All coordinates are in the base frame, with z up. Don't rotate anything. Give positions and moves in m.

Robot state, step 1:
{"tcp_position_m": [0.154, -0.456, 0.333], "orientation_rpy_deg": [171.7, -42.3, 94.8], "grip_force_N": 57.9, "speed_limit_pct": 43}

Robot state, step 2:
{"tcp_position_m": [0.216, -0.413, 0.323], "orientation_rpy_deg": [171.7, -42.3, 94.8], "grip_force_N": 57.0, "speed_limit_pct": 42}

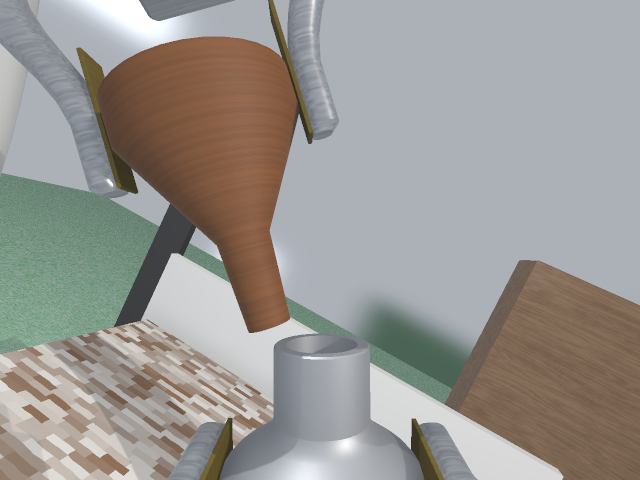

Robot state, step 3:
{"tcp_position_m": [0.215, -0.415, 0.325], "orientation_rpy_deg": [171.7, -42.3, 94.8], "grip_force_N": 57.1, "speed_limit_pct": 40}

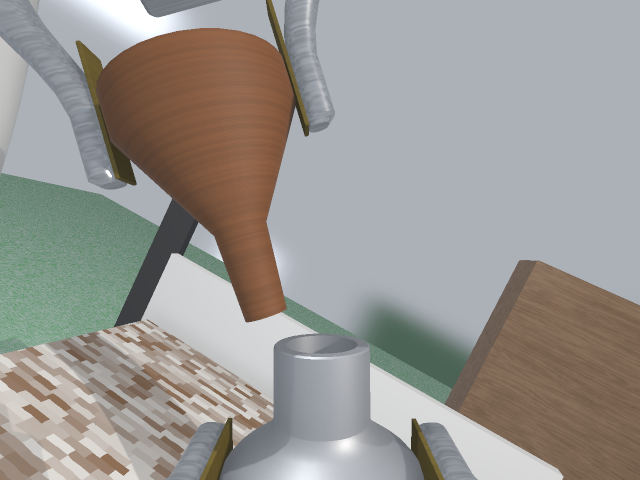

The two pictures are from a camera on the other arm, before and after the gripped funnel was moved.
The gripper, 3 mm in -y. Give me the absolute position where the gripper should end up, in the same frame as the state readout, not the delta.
[0.215, -0.418, 0.325]
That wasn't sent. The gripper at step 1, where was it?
[0.154, -0.456, 0.333]
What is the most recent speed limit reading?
40%
